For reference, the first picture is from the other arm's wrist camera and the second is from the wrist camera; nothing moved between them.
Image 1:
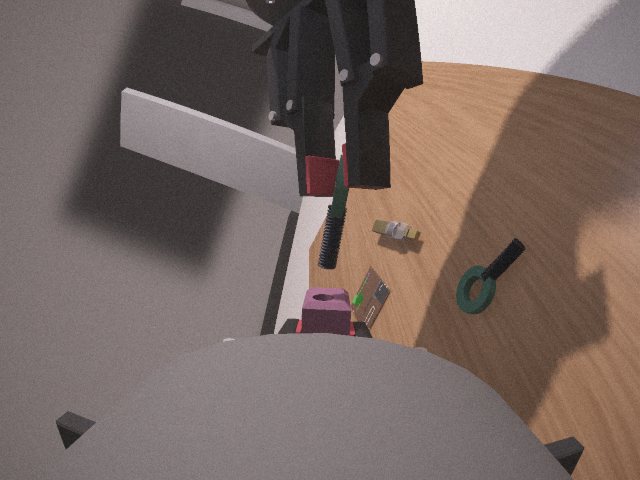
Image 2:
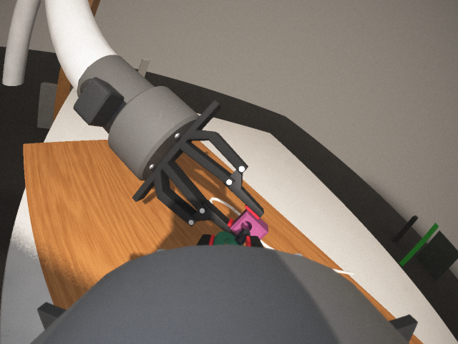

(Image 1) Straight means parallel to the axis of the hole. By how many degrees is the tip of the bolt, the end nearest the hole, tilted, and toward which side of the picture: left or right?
8° to the left
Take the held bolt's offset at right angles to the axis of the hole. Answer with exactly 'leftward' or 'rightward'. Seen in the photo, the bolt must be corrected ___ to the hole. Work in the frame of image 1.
leftward
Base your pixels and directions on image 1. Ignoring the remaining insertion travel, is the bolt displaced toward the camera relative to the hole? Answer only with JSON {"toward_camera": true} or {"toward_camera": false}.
{"toward_camera": false}
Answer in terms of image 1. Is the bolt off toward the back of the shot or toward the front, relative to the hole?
Toward the back
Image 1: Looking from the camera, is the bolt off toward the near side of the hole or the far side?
Far side
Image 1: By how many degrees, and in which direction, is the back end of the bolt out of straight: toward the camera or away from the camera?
9°, toward the camera
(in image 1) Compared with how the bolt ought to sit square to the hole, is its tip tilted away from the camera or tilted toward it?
Away from the camera
